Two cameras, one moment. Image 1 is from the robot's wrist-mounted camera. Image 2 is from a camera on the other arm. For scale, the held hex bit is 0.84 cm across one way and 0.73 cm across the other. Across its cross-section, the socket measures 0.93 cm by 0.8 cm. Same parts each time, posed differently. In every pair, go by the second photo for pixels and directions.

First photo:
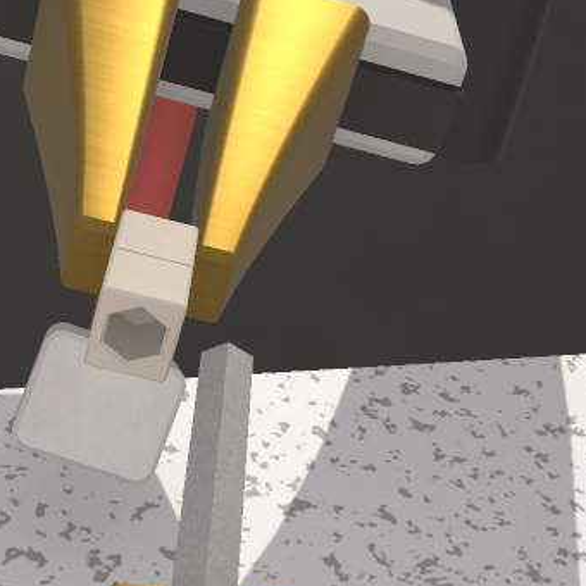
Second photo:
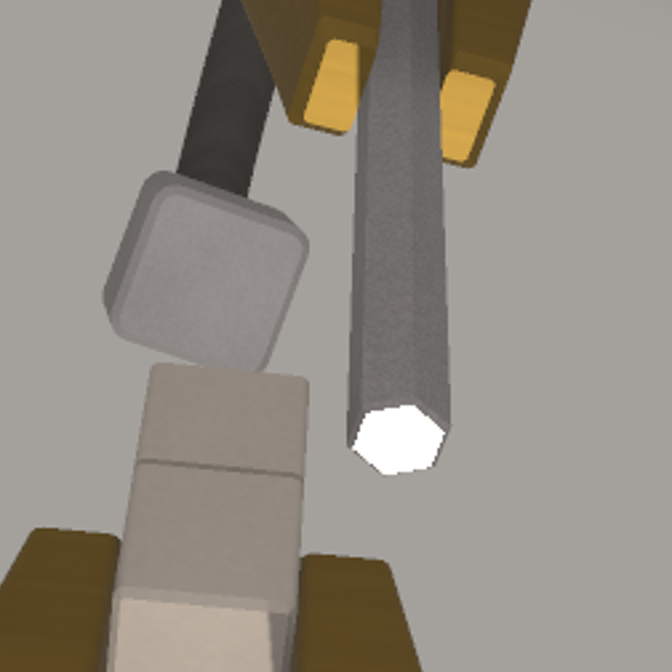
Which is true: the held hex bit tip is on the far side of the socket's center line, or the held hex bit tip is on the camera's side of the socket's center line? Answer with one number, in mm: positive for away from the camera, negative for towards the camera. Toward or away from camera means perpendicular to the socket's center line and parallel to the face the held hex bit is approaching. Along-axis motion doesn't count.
0.4
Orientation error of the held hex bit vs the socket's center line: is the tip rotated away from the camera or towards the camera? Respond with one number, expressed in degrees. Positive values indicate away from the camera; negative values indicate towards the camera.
0

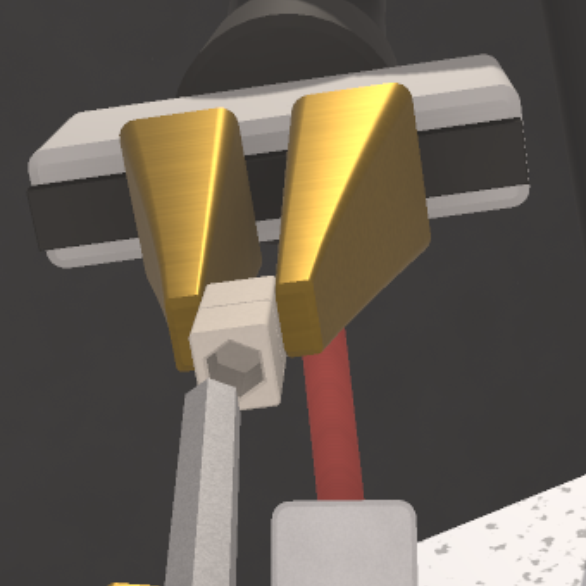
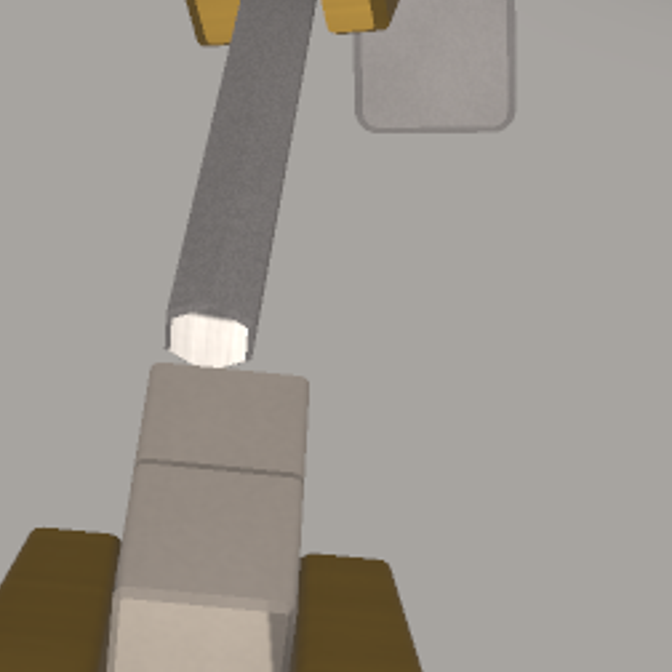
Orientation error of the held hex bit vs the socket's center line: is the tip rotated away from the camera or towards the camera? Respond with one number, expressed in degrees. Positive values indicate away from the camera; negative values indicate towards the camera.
5
